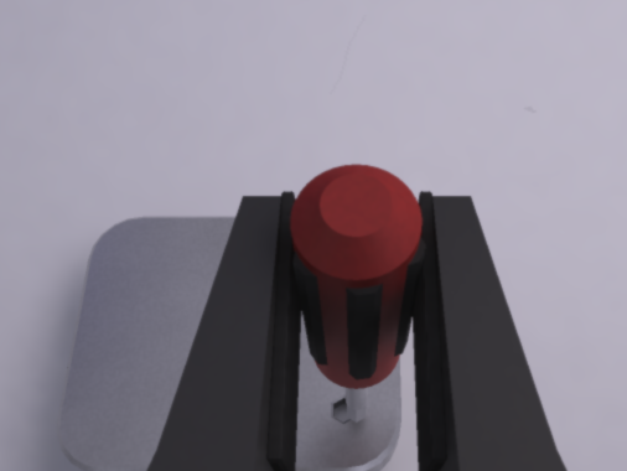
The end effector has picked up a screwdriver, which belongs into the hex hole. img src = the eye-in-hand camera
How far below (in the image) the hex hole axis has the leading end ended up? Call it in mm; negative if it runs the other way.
+1
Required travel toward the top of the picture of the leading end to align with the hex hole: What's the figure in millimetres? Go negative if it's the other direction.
+1
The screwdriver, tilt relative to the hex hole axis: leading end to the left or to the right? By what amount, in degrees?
Left, 0.2°
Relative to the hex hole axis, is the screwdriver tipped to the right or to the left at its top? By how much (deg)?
Right, 0.2°
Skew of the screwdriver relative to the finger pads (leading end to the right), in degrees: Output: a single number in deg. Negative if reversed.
0.0
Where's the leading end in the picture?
(356,412)
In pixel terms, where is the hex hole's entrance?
(343,409)
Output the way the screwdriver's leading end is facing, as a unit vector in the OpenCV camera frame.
[0.00, 0.47, 0.88]
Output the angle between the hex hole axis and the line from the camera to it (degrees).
13.8°
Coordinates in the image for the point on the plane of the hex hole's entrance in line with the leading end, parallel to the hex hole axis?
(356,416)
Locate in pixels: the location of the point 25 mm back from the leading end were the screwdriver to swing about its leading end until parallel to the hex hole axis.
(355,375)
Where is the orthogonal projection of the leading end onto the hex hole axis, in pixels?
(343,404)
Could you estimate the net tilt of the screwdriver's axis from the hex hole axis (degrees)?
0.2°
